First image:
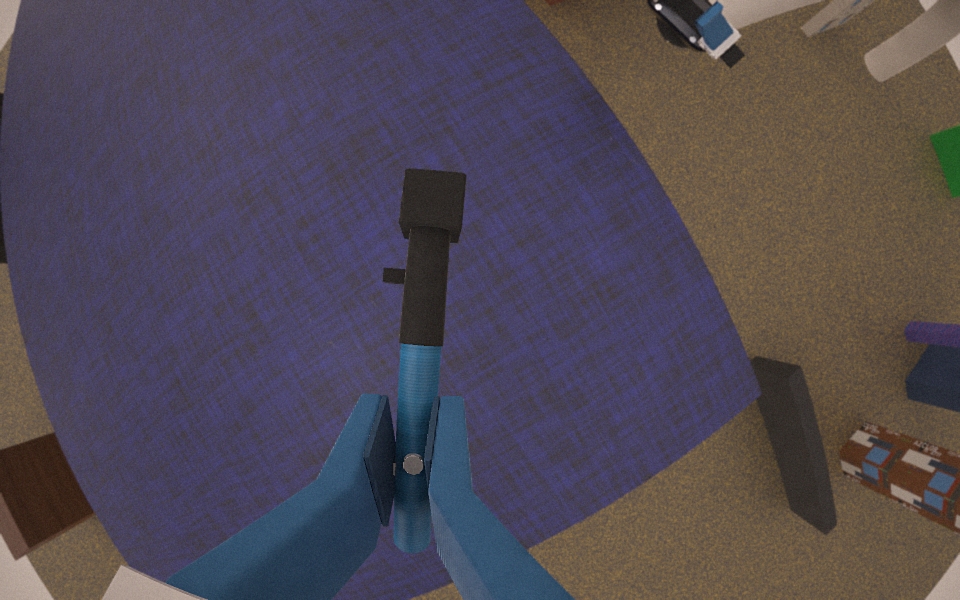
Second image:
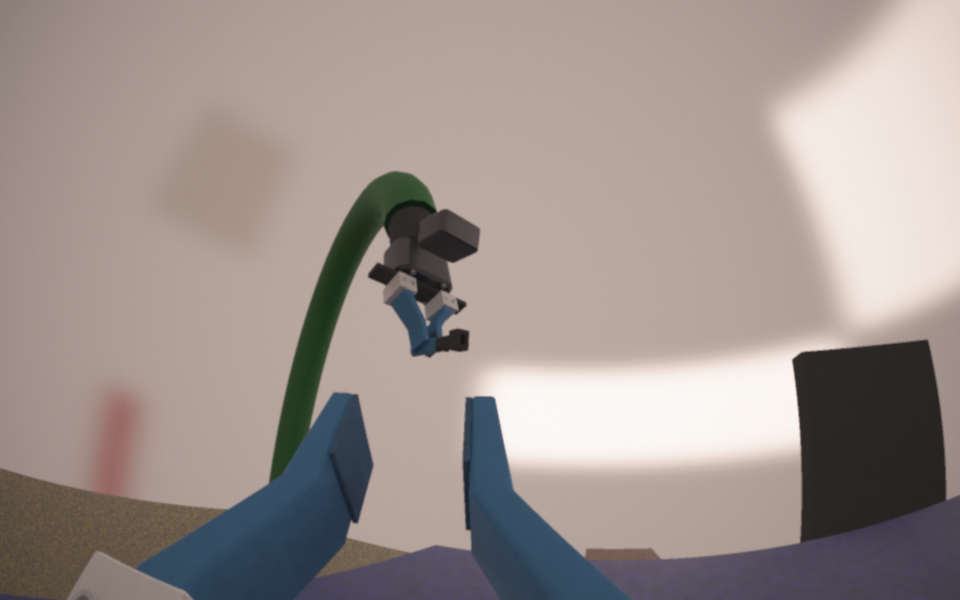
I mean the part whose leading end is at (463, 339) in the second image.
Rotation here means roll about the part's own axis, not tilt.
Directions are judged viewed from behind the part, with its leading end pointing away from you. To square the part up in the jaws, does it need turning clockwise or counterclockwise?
counterclockwise
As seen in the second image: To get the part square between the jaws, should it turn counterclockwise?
no
